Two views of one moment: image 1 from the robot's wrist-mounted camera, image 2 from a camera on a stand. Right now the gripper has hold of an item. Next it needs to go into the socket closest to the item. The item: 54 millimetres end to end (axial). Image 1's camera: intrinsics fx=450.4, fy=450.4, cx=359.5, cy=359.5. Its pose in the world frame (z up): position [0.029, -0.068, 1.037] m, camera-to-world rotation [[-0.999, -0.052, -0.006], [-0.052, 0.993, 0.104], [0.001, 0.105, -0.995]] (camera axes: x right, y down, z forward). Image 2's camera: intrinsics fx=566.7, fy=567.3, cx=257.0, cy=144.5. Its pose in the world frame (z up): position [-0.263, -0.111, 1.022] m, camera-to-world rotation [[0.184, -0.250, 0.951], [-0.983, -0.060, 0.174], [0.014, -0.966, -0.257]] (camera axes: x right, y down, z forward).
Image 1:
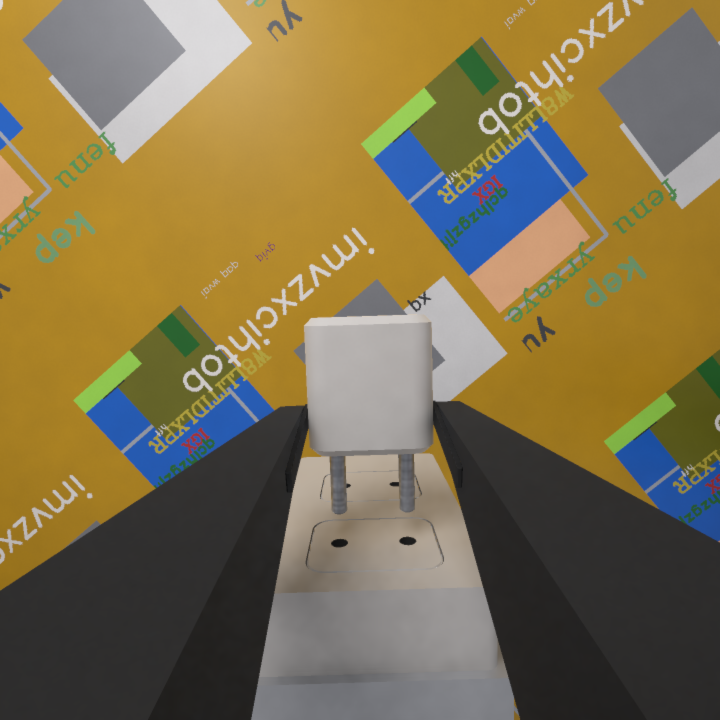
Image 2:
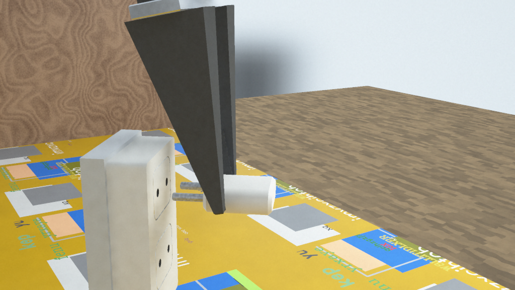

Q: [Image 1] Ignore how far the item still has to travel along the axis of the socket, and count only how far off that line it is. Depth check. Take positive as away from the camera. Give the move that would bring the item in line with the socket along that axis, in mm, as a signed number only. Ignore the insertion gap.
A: -1.7

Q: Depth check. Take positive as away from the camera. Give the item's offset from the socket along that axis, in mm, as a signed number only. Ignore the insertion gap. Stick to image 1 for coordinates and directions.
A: +1.7

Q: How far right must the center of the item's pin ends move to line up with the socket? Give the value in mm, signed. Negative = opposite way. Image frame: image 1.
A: -0.2

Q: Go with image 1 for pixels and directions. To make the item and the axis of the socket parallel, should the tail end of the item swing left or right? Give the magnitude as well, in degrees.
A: 0 deg
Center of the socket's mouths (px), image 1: (373, 541)
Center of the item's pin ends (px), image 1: (373, 510)
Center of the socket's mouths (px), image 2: (162, 187)
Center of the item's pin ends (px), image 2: (176, 190)
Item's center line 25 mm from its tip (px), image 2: (221, 192)
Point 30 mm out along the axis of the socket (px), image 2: (215, 189)
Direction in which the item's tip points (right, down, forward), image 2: [-0.99, -0.04, 0.09]
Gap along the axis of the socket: 8.3 mm
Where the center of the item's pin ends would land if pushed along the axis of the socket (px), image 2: (162, 190)
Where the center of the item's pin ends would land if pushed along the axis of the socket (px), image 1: (374, 538)

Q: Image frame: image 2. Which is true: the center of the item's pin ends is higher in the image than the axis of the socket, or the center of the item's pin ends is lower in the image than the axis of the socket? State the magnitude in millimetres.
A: Lower, 1.7 mm

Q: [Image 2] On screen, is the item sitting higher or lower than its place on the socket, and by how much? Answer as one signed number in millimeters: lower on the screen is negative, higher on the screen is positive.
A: -1.7 mm
